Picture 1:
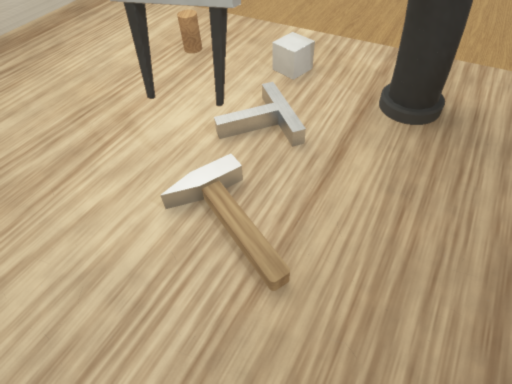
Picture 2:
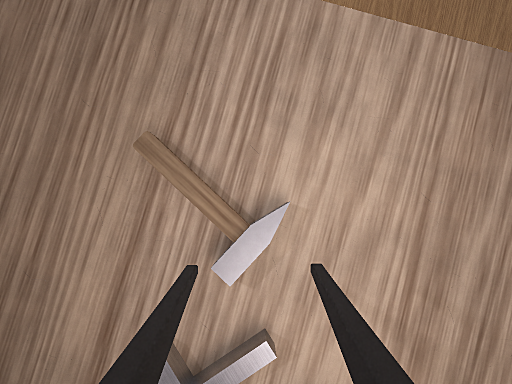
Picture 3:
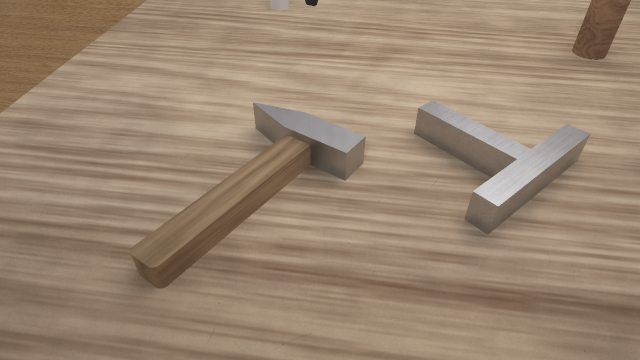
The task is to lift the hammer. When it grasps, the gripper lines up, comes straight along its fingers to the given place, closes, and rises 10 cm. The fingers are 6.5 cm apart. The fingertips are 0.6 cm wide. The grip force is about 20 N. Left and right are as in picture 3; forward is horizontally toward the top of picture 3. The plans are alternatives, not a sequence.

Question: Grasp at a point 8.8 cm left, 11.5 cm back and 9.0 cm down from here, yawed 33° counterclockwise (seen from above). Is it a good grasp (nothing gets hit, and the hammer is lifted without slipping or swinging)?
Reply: No.

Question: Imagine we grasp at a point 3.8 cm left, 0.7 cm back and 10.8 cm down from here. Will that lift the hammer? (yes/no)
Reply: no

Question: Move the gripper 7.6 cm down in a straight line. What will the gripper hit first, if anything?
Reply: Nothing
